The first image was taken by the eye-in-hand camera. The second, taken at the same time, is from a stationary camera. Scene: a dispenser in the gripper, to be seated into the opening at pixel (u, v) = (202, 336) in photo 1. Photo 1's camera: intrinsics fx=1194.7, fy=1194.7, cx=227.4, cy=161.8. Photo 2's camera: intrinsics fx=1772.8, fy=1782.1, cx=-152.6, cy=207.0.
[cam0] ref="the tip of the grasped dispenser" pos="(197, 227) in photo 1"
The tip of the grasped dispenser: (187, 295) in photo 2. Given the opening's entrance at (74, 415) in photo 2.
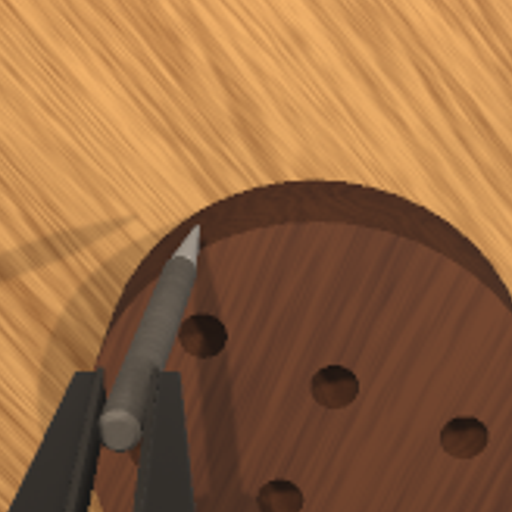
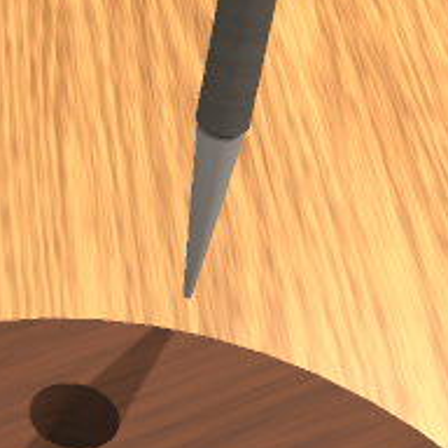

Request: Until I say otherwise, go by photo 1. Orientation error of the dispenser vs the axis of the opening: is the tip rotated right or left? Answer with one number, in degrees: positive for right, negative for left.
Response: 2.7
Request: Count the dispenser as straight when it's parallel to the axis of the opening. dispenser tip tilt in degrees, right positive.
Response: 2.7
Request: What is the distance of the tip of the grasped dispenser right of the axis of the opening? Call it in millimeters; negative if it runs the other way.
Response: -6.3
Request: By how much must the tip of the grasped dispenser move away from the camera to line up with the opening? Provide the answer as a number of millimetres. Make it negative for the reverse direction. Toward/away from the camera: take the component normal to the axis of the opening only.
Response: 27.7
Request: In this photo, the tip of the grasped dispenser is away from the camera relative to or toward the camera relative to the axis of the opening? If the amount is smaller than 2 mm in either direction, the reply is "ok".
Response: Toward
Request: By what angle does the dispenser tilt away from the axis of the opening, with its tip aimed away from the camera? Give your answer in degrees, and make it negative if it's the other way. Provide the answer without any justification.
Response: 1.5
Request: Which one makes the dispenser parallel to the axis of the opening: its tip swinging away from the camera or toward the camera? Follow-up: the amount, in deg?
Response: Toward, 1.5°
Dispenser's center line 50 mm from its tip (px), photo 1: (165, 309)
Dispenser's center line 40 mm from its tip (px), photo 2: (236, 51)
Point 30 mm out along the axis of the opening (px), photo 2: (107, 241)
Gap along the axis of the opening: 1.6 mm
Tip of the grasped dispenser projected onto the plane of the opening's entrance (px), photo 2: (185, 304)
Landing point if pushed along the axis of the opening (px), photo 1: (197, 225)
